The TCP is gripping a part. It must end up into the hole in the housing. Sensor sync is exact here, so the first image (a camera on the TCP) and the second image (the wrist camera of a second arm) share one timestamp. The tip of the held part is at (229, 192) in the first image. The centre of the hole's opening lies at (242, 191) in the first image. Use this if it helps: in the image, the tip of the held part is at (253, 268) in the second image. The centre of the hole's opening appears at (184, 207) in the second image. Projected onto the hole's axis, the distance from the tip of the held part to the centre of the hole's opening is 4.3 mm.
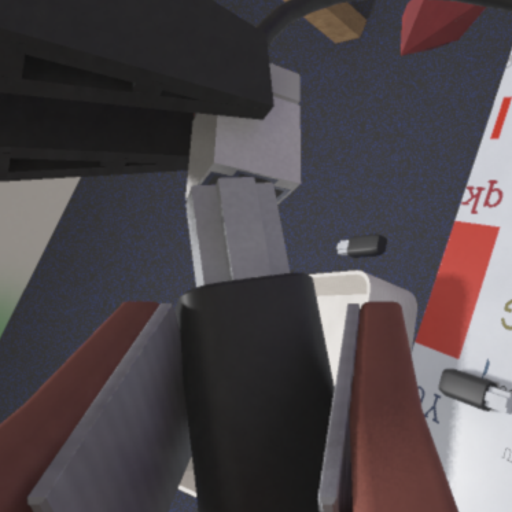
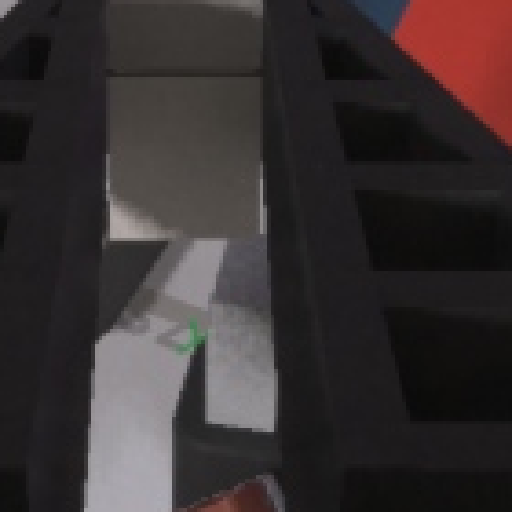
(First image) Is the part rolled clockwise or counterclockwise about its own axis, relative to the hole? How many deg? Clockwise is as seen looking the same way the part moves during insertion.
counterclockwise, 11°
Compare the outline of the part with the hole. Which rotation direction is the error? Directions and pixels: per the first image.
Counterclockwise
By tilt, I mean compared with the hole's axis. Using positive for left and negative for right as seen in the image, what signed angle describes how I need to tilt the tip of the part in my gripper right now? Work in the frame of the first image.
-11°
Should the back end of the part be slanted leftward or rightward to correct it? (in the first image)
It should be slanted leftward.
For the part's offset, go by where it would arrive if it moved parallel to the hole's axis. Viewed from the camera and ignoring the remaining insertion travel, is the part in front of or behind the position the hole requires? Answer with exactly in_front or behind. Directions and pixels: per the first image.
in_front
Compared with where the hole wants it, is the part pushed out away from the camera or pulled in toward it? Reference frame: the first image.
Pulled in
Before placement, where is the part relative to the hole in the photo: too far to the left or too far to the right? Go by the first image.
It's too far to the left.
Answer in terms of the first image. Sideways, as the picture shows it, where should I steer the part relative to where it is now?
Further right
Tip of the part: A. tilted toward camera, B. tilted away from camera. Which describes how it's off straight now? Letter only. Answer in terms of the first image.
A
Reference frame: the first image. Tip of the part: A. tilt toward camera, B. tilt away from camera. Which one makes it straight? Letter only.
B
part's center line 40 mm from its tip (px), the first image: (275, 481)
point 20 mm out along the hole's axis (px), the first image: (237, 308)
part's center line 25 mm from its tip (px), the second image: (247, 463)
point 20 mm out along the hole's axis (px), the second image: (184, 389)
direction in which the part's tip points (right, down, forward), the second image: [0.00, -0.87, -0.50]
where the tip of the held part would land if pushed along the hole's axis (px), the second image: (253, 227)
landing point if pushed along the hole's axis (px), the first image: (230, 167)
